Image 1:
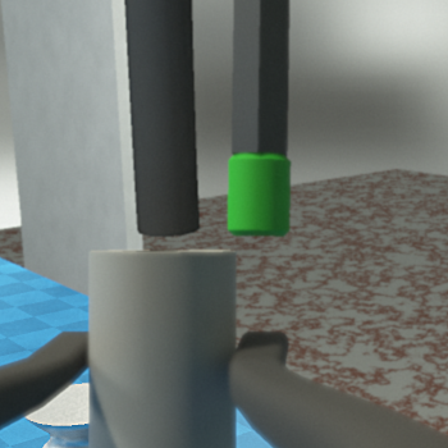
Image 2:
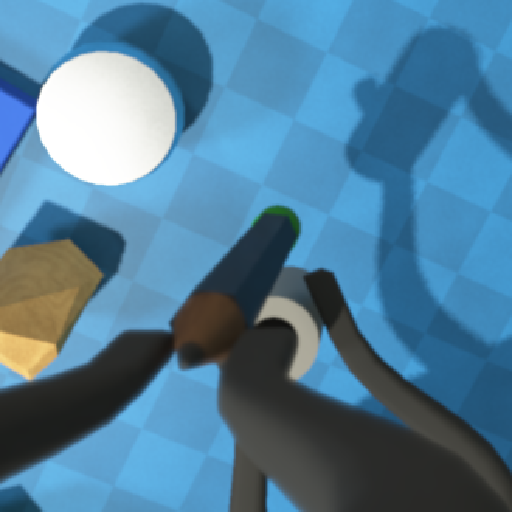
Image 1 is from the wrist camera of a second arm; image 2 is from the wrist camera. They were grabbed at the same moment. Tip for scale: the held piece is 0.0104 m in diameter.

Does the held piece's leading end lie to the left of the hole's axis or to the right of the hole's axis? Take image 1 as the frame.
Right
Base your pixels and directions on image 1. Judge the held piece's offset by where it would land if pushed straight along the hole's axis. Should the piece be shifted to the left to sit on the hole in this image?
Yes
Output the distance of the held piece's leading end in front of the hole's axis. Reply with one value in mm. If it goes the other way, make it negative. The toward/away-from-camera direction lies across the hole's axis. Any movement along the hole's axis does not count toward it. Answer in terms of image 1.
-22.1
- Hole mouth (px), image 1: [163, 251]
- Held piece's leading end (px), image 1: [258, 236]
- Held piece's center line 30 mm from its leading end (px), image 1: [261, 56]
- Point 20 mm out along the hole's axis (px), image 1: [163, 110]
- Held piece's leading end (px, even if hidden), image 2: [278, 227]
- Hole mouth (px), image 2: [273, 341]
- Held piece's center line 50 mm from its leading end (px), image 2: [257, 257]
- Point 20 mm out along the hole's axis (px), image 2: [264, 362]
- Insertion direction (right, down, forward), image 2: [-0.02, -0.07, 1.00]
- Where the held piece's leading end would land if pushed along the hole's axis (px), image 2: [279, 226]
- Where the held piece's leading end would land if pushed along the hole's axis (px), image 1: [258, 248]
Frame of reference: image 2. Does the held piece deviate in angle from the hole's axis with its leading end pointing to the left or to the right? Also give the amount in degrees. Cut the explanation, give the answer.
Left, 0.8°
